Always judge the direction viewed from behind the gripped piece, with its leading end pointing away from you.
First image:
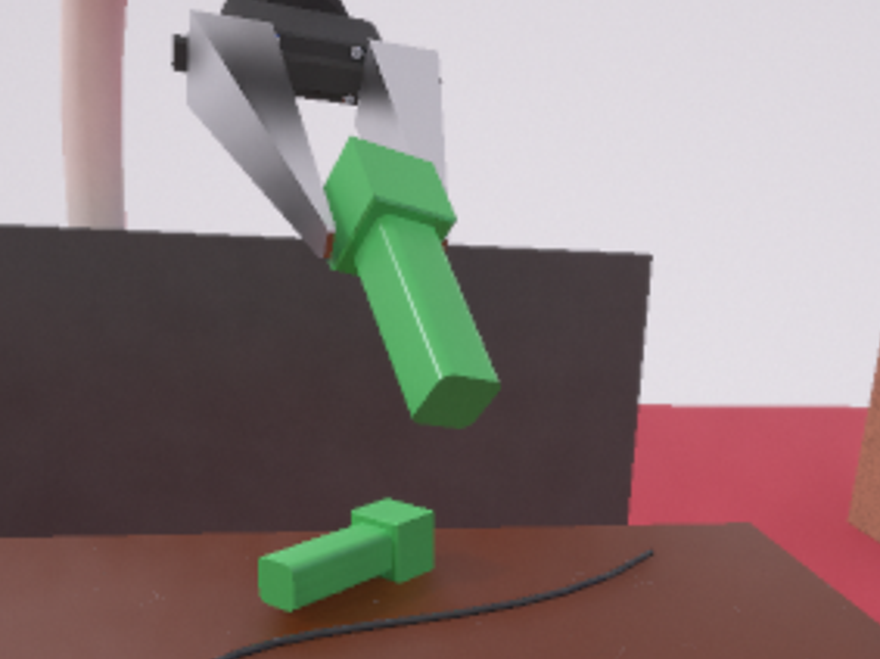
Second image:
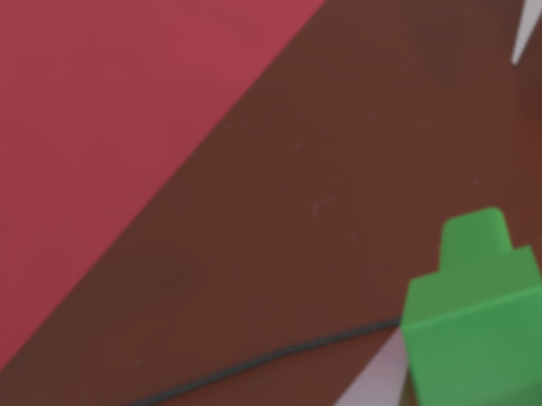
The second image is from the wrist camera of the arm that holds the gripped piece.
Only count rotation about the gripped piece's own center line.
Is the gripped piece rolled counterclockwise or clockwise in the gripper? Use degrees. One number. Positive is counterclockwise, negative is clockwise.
15
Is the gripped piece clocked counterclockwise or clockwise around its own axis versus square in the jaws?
Counterclockwise
